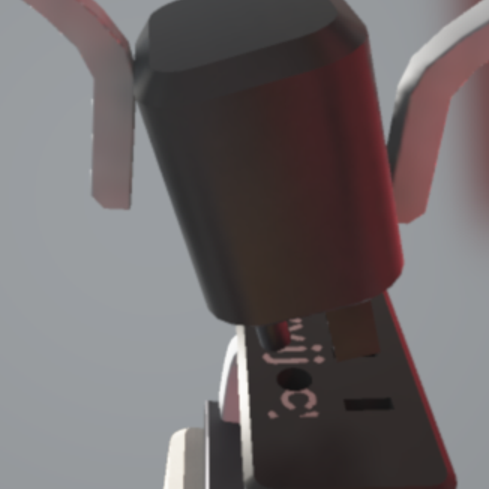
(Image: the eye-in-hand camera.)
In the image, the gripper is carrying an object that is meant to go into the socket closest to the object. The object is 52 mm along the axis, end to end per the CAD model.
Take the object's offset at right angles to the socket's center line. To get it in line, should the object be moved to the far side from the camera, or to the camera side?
To the far side from the camera, 5.3 mm.
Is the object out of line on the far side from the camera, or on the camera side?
On the camera side, 5.3 mm.
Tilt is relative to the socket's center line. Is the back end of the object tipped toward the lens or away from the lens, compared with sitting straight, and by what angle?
Toward the lens, 6°
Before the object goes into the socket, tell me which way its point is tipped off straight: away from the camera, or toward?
Away
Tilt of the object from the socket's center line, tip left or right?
Right
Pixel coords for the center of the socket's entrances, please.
(329, 378)
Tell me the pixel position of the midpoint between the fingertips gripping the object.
(255, 210)
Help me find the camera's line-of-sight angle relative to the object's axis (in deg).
47
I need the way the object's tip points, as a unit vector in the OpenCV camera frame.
[0.29, 0.82, 0.50]
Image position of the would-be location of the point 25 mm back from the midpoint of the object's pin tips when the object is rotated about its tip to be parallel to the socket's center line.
(312, 188)
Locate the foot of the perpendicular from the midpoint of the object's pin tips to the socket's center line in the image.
(330, 313)
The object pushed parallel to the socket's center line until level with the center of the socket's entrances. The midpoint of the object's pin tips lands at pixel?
(314, 399)
